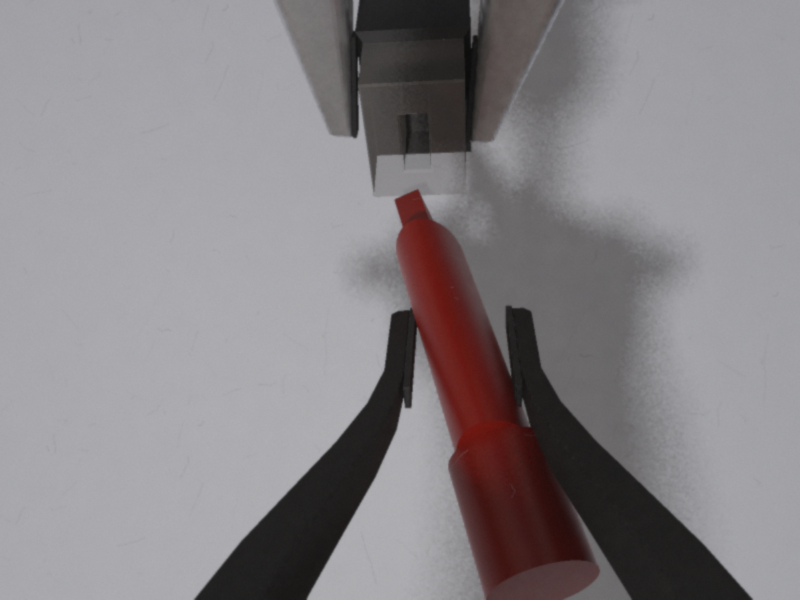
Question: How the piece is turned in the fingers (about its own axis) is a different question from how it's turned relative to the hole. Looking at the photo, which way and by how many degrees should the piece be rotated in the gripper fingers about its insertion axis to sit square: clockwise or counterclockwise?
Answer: clockwise, 16°

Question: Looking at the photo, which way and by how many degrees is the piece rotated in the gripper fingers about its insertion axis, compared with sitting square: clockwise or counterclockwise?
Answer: counterclockwise, 16°

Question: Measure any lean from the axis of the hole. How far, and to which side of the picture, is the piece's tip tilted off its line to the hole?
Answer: 14° to the left

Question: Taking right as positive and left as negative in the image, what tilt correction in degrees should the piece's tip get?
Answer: 14°

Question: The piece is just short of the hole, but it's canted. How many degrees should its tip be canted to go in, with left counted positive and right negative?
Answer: -14°

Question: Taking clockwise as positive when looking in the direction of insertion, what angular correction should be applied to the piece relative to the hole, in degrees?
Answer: 16°

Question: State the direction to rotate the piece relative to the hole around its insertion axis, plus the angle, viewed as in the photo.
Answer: clockwise, 16°

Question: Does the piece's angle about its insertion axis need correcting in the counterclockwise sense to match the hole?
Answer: No.

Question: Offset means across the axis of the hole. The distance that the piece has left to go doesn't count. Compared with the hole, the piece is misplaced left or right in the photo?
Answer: Right

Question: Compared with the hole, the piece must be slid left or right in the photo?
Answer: Left

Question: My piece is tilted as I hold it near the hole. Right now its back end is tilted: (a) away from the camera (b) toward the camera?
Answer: b

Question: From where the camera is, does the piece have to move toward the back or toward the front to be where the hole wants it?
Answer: front

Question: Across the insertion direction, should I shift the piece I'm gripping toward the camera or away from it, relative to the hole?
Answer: I should shift it toward the camera.
